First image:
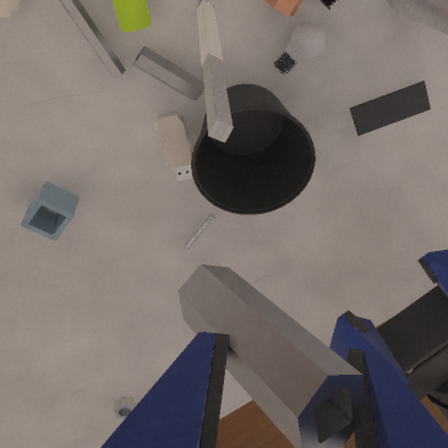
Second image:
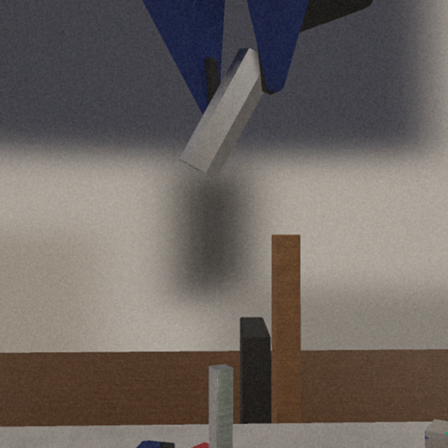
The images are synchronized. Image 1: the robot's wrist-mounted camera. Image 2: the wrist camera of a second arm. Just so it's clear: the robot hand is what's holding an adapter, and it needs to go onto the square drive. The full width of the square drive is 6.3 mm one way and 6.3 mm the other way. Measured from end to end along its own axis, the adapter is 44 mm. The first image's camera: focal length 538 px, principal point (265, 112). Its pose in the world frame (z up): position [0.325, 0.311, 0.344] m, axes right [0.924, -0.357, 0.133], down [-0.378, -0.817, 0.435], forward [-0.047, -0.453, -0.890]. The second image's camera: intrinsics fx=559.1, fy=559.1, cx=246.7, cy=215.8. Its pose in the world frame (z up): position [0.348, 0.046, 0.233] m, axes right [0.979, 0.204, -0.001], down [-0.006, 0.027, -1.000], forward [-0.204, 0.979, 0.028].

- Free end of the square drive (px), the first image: (220, 131)
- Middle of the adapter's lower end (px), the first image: (206, 292)
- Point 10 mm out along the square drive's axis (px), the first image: (222, 146)
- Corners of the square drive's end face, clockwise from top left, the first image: (216, 120), (233, 127), (224, 142), (207, 135)
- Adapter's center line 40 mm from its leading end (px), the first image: (318, 400)
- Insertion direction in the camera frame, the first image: [-0.13, -0.44, 0.89]
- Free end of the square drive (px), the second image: (220, 367)
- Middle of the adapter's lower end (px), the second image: (197, 169)
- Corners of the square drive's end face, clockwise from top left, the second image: (208, 366), (225, 364), (233, 368), (216, 370)
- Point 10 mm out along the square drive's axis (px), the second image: (220, 337)
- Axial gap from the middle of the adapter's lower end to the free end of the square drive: 67.5 mm
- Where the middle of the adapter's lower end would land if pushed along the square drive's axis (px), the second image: (196, 366)
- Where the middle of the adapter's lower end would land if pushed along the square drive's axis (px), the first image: (199, 143)
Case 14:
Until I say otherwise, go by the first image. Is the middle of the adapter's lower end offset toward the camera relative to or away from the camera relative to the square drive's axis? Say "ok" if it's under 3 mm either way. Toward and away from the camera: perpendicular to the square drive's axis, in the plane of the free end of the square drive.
Away
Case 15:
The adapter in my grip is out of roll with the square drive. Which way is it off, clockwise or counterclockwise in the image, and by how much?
Counterclockwise, by 33°.
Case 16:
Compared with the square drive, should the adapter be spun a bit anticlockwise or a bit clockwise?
clockwise
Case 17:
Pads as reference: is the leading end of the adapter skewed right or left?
Left
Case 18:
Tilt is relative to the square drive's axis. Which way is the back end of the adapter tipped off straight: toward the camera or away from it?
The back end is tipped toward the camera.
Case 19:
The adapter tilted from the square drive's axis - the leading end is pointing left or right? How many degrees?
Left, 25°
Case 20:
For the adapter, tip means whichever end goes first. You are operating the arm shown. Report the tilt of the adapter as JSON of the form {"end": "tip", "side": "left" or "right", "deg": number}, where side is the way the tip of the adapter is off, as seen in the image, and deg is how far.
{"end": "tip", "side": "left", "deg": 25}
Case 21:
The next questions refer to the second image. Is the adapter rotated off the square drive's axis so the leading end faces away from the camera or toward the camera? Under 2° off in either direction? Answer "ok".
Away
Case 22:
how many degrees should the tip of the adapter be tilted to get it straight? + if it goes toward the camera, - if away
+4°
